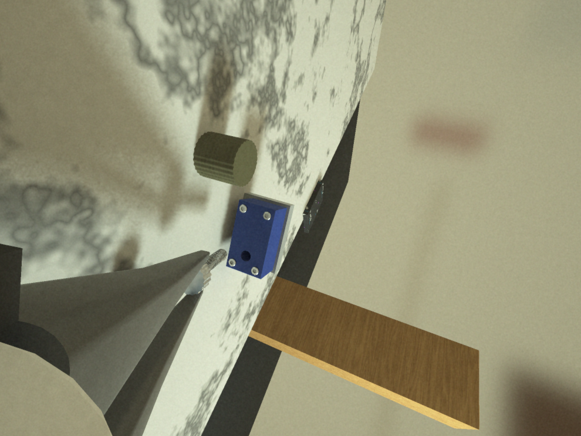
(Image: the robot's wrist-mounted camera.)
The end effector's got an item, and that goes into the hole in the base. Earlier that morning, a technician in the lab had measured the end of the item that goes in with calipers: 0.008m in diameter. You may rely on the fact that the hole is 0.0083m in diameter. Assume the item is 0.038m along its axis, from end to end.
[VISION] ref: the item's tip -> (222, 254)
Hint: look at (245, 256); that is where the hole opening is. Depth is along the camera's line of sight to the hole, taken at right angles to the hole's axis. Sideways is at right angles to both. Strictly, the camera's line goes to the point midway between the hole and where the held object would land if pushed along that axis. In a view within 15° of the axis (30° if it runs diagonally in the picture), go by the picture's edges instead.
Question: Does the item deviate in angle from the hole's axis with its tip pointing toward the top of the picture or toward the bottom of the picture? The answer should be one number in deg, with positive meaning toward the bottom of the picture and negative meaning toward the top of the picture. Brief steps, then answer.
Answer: Tip at (222, 254)
20 mm back along its center line: (206, 265)
If it were straight, that would be at (203, 262)
The difference has a component of 4.2 px toward the bottom of the picture
At about 1.68 px/mm, that's 4.2 / 1.68 = 2.5 mm
Its rear end leans asin(2.5 / 20) = 7° that way, so its tip points toward the top of the picture
=> -7

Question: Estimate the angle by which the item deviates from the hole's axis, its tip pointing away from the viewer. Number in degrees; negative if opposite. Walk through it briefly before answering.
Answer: Tip at (222, 254)
20 mm back along its center line: (206, 265)
If it were straight, that would be at (203, 262)
The difference has a component of 1.1 px toward the viewer
At about 1.39 px/mm, that's 1.1 / 1.39 = 0.8 mm
Its rear end leans asin(0.8 / 20) = 2° that way, so its tip points away from the viewer
=> +2

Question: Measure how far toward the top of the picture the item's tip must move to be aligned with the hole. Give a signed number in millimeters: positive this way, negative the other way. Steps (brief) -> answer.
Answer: Tip at (222, 254), hole at (245, 256)
Gap along the axis ≈ 25.8 mm
Pushed straight in, it lands at (241, 245)
Its miss has a component of 11.0 px toward the top of the picture
Scale that way ≈ 1.32 px/mm
Offset = 11.0 / 1.32 = 8.3 mm
=> -8.3
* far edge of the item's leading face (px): (217, 256)
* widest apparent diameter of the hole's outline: 11 px
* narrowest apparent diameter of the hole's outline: 10 px
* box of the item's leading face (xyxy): [217, 248, 227, 259]
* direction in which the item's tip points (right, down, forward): [0.22, -0.19, 0.96]
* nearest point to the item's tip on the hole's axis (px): (227, 265)
